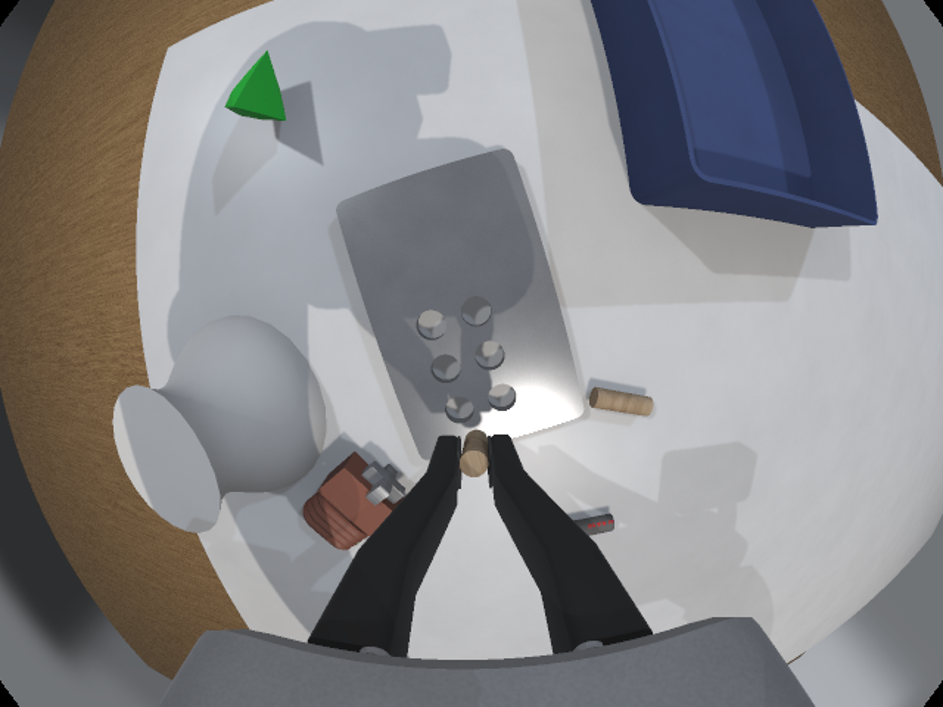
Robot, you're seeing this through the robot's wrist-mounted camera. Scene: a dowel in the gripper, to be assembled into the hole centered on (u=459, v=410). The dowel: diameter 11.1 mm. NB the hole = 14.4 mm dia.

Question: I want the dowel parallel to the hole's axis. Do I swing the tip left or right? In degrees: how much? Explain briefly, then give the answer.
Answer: Tip at (476, 440)
30 mm back along its center line: (474, 460)
If it were straight, that would be at (478, 473)
The difference has a component of 3.9 px left
At about 2.52 px/mm, that's 3.9 / 2.52 = 1.5 mm
Its back end leans asin(1.5 / 30) = 3° that way, so its tip points right
Answer: left, 3 deg

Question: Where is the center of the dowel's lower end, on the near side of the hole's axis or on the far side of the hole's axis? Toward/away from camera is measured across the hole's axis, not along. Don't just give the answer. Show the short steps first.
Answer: Tip at (476, 440), hole at (459, 410)
Gap along the axis ≈ 12.0 mm
Pushed straight in, it lands at (476, 430)
Its miss has a component of 20.1 px to the far side
Scale that way ≈ 1.82 px/mm
Offset = 20.1 / 1.82 = 11.0 mm
Answer: far side

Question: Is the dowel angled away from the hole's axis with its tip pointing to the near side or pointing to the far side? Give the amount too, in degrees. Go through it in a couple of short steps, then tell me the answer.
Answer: Tip at (476, 440)
30 mm back along its center line: (474, 460)
If it were straight, that would be at (478, 473)
The difference has a component of 12.1 px to the near side
At about 2.14 px/mm, that's 12.1 / 2.14 = 5.7 mm
Its back end leans asin(5.7 / 30) = 11° that way, so its tip points to the far side
Answer: far side, 11 deg

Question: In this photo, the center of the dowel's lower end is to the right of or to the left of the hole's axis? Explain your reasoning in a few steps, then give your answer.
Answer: Tip at (476, 440), hole at (459, 410)
Gap along the axis ≈ 12.0 mm
Pushed straight in, it lands at (476, 430)
Its miss has a component of 16.8 px right
Scale that way ≈ 1.99 px/mm
Offset = 16.8 / 1.99 = 8.4 mm
Answer: right

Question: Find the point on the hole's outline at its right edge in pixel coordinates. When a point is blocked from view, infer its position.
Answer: (473, 410)

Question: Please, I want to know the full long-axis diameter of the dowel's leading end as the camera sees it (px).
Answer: 23 px

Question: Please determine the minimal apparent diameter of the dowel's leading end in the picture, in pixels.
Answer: 22 px

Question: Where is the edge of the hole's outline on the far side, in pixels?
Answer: (459, 423)

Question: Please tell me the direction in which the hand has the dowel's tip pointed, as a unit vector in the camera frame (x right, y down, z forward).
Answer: [0.04, -0.02, 1.00]
